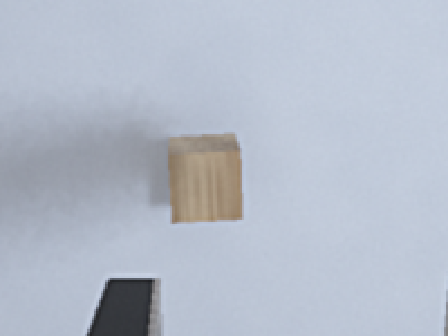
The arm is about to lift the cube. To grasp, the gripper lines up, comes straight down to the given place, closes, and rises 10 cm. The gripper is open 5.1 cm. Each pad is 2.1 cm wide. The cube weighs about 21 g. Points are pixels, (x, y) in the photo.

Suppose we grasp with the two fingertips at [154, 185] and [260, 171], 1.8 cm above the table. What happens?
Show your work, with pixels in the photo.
Way in: clear.
The fingers overlap it by 1.5 cm from their tips.
Width at the pads: 3.3 cm
Once gripped, the pads press on it head-on.
Weight: about 21 g
Center of mass: [204, 176], 0.1 cm horizontally from the middle of where it's gripped
The pads can hold that.
Answer: It's held firmly, and lifts cleanly.
